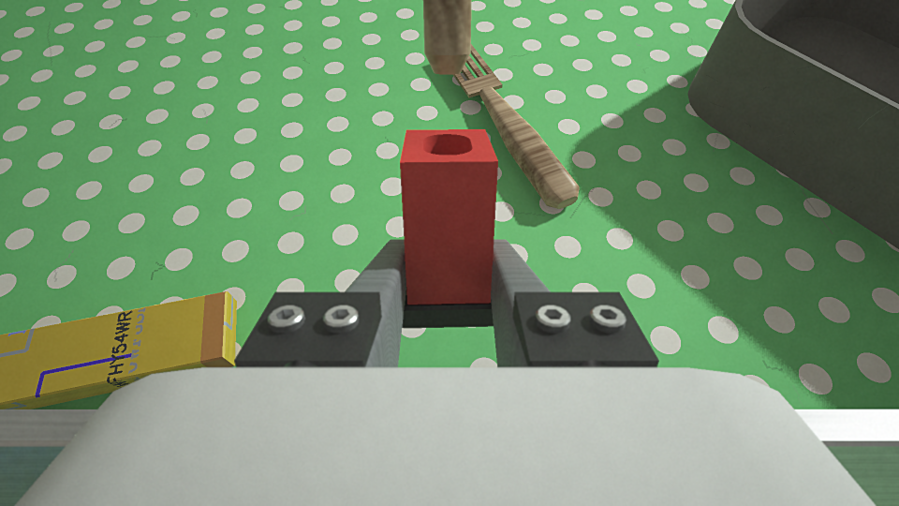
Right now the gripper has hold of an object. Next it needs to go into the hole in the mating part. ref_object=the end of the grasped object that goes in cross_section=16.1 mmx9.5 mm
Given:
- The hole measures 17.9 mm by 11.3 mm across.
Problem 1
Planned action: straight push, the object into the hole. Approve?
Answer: Yes. It's lined up and straight, so slide it straight in.
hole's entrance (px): (447, 143)
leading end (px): (447, 71)
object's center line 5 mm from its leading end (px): (447, 46)
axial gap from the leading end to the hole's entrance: 16 mm
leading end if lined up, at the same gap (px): (447, 71)
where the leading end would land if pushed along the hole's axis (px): (447, 143)
